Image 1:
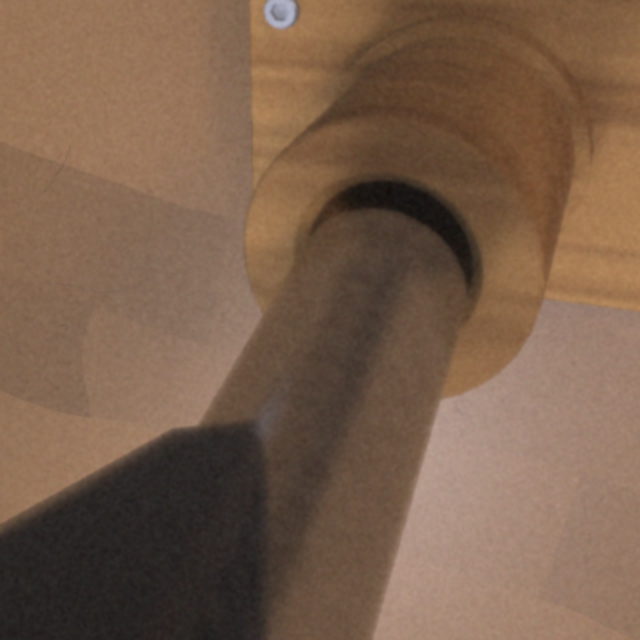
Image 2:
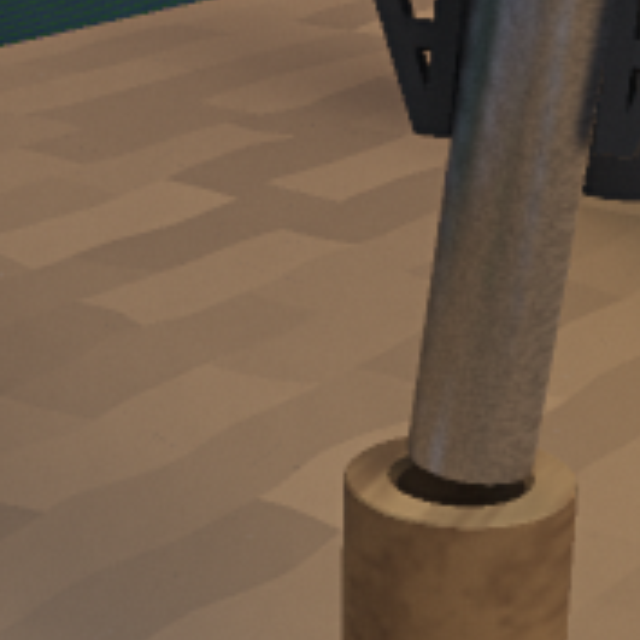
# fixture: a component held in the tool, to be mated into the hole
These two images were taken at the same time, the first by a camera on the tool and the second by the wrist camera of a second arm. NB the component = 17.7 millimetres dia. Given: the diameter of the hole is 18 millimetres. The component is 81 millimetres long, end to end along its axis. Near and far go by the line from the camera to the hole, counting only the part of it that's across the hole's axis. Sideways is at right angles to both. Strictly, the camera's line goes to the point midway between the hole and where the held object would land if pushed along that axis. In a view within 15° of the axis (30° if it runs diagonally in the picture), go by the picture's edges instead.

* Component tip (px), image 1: (380, 286)
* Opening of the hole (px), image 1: (385, 264)
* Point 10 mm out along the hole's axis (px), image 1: (362, 304)
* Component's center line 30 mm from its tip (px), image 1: (299, 474)
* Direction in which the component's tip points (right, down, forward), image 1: [0.33, -0.33, 0.88]
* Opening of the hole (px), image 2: (461, 476)
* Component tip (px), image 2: (470, 456)
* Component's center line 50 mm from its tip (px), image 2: (527, 93)
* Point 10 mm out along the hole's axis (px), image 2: (464, 408)
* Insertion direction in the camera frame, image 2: [-0.05, 0.88, 0.48]
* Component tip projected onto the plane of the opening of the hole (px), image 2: (469, 477)
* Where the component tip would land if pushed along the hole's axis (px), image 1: (387, 274)
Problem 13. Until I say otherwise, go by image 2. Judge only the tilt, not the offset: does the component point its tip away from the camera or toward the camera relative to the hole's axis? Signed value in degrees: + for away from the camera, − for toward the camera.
1
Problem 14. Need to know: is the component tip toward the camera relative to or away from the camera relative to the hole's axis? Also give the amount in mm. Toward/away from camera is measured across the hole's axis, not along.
Toward, 0.2 mm
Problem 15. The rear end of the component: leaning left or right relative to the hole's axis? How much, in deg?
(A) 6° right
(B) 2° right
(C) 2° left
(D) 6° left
A
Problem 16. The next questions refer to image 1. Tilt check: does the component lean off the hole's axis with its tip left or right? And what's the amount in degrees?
Left, 4°
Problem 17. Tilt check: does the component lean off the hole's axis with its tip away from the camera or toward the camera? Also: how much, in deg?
Toward, 5°
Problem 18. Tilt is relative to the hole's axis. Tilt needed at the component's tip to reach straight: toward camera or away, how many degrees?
Away, 5°
